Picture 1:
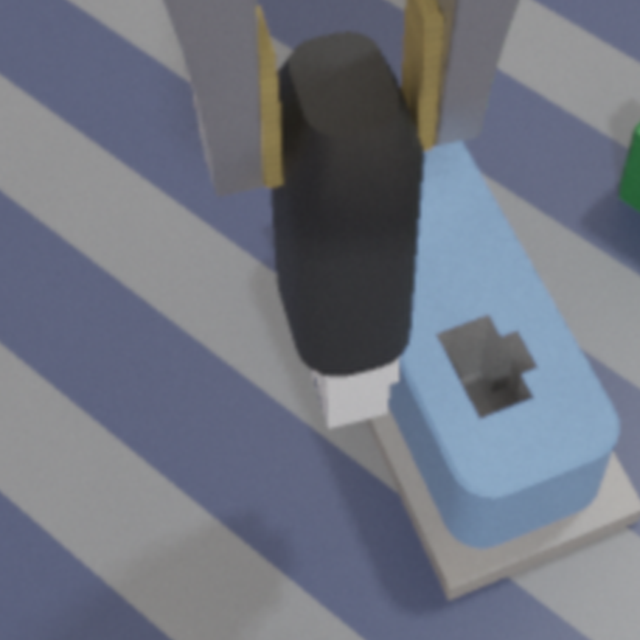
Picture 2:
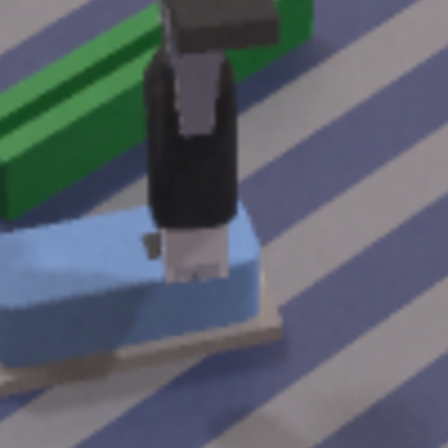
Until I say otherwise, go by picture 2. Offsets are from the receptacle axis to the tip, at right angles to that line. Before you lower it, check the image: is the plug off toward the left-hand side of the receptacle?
No
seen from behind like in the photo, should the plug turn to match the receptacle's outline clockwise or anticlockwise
anticlockwise
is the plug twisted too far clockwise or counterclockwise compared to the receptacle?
clockwise
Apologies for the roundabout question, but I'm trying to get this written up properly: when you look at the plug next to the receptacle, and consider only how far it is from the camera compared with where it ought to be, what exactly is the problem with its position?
It's too close to the camera
